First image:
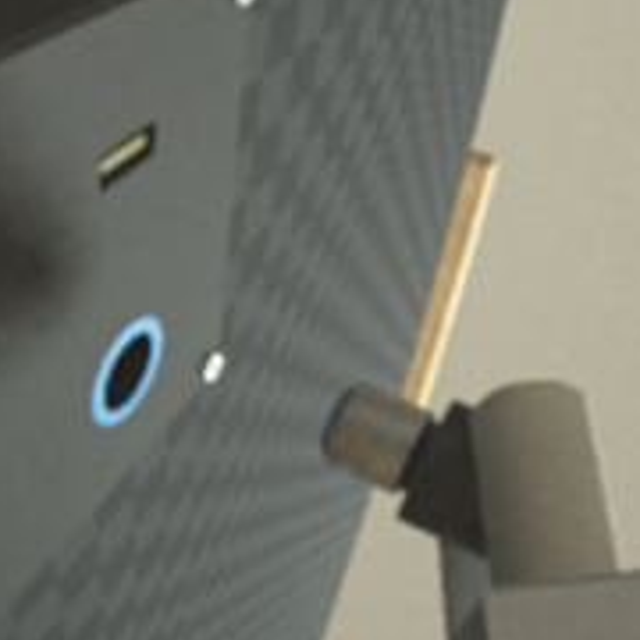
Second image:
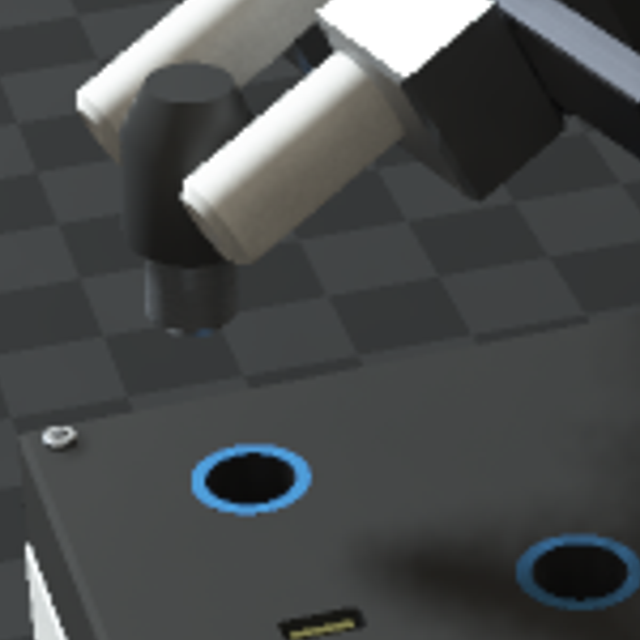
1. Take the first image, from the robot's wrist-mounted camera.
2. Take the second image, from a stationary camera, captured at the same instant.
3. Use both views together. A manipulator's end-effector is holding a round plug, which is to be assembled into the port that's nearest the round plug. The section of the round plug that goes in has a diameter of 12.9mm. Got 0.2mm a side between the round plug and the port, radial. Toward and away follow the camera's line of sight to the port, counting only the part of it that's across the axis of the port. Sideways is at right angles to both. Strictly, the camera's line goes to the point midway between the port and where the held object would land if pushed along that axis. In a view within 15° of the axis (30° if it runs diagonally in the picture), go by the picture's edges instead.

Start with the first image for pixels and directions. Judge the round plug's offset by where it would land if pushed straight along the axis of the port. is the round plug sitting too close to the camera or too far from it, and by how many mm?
too far from the camera, 4 mm
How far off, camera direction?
4 mm too far from the camera.
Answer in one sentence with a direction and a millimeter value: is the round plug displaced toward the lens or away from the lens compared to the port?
It is displaced 4 mm away from the lens.
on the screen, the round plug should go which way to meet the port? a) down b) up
a
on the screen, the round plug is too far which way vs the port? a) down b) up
b
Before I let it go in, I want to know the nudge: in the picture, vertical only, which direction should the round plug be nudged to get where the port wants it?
Down
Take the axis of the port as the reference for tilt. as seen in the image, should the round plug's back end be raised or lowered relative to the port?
it should be raised.
